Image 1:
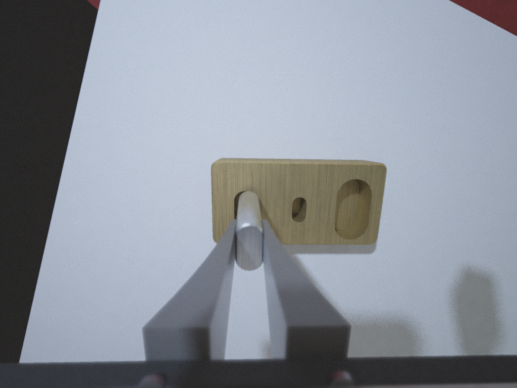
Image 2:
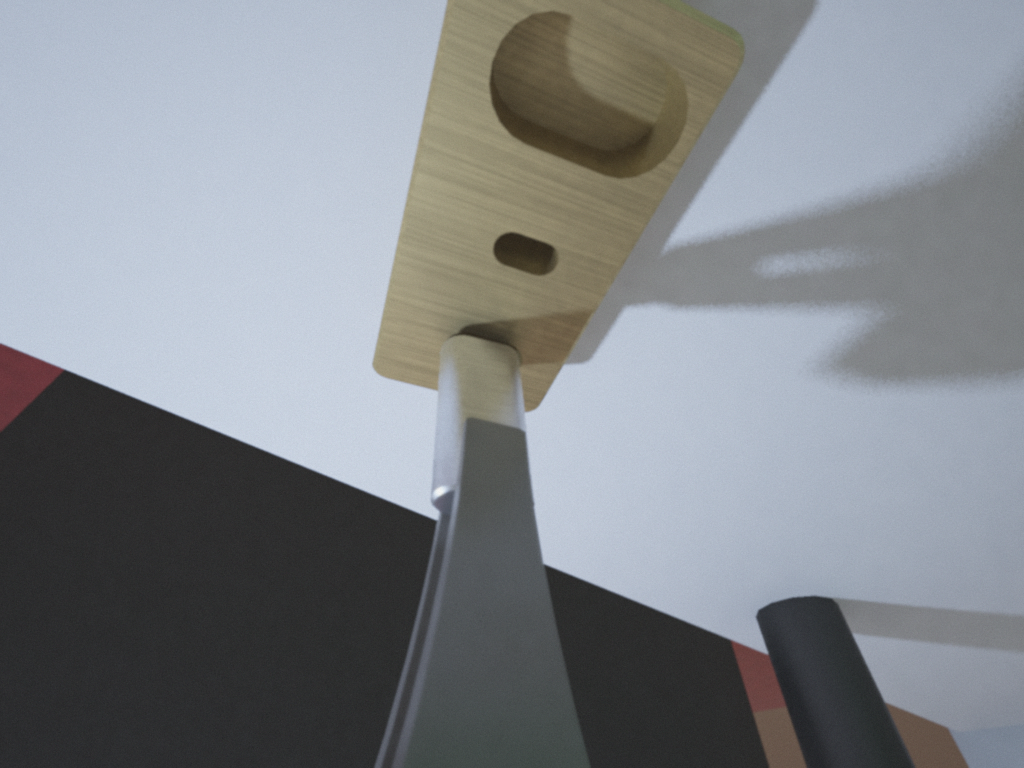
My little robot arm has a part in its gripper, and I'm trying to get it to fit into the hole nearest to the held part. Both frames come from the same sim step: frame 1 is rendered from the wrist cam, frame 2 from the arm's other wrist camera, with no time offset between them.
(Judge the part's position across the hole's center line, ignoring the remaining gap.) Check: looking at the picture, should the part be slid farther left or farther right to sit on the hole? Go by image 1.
Farther left

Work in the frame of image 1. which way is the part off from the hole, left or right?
right

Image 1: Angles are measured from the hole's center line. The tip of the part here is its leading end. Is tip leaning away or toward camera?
toward

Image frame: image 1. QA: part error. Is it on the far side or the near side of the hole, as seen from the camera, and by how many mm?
Near side, 2.1 mm

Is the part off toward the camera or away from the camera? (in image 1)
toward the camera

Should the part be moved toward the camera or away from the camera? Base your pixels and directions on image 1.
away from the camera
